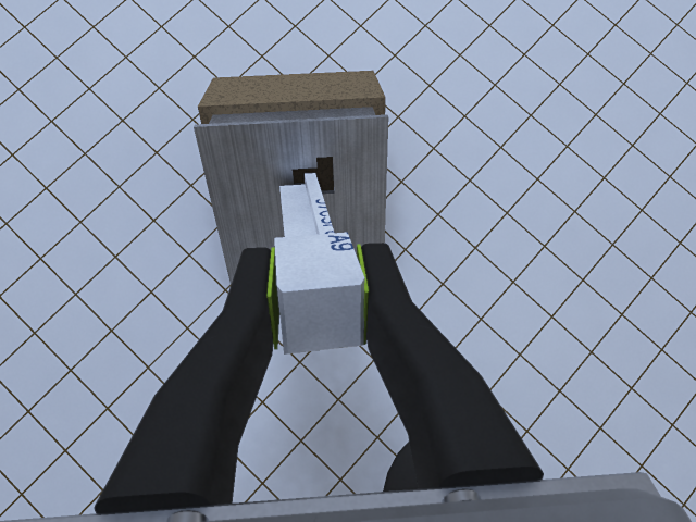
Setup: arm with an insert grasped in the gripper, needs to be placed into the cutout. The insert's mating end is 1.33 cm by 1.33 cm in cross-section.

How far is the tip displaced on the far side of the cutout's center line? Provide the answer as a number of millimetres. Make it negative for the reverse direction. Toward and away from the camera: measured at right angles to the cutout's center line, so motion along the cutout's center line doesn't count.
4
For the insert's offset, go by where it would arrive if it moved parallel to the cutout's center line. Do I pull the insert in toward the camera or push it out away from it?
Pull it in toward the camera, 4 mm.
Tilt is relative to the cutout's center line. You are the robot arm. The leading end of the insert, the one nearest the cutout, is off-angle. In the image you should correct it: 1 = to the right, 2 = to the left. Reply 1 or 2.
1
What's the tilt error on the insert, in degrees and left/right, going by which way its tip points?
5° left
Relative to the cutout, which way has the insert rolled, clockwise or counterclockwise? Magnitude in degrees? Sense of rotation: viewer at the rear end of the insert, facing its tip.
clockwise, 2 degrees
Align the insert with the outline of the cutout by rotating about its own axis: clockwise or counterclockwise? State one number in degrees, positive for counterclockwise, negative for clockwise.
2
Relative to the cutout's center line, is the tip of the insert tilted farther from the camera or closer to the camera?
farther
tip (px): (298,191)
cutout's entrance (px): (313,176)
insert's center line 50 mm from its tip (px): (310,255)
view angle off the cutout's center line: 27 degrees
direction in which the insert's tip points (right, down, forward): [-0.16, -0.49, 0.86]
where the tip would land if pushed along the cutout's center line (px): (298,186)
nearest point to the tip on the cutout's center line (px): (313,181)
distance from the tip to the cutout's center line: 7 mm
